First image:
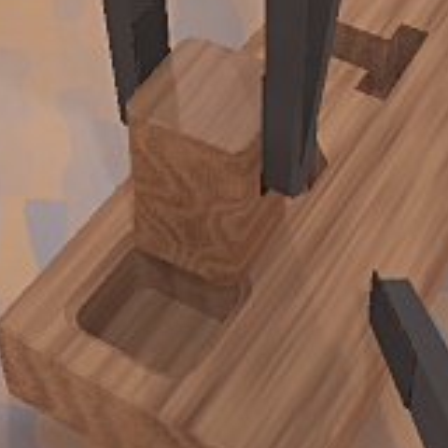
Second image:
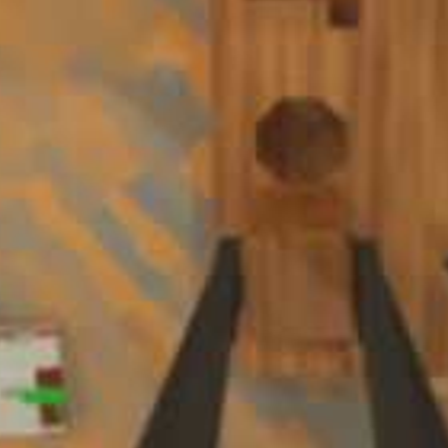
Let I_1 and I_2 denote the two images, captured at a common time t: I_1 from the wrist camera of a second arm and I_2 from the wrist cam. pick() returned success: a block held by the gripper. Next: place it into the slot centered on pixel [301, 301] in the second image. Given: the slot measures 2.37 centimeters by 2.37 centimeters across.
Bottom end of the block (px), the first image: [210, 226]
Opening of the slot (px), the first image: [158, 299]
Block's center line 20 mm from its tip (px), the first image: [211, 153]
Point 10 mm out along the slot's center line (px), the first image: [157, 265]
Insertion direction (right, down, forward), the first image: [0.05, 0.76, 0.65]
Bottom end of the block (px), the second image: [298, 228]
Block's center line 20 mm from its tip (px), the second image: [297, 260]
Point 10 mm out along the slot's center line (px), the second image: [301, 320]
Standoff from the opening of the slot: 0 mm
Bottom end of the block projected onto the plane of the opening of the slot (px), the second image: [298, 228]
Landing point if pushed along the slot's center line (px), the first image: [210, 227]
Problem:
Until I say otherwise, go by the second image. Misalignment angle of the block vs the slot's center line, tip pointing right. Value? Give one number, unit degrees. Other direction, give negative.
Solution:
0
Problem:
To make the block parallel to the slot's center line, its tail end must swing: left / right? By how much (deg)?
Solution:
0 deg
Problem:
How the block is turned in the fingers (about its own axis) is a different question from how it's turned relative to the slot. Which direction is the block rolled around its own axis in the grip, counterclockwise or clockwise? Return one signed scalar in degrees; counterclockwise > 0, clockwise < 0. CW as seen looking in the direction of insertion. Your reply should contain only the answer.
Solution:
+2
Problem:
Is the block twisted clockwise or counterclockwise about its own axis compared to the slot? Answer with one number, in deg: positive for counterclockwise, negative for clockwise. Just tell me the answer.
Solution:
+2
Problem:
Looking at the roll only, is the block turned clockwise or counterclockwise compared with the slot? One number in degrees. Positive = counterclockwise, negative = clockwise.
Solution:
+2
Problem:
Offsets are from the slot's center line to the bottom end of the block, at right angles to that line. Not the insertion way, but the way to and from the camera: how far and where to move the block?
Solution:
20 mm farther from the camera
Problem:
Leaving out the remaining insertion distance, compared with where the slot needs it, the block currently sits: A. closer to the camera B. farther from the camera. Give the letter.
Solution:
A
